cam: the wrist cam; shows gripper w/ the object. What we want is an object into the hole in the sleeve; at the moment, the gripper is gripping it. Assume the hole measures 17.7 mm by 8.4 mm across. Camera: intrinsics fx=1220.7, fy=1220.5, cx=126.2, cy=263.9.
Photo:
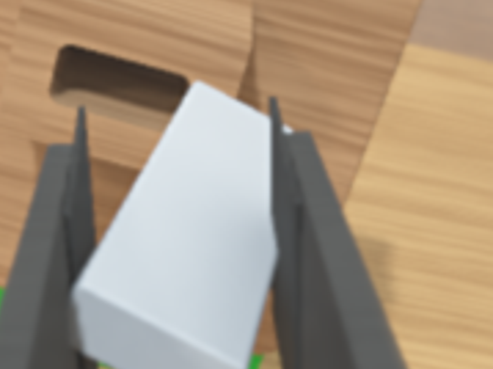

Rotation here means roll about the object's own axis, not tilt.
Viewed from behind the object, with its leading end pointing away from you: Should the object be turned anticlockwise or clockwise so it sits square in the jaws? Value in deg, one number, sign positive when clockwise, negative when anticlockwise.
-28
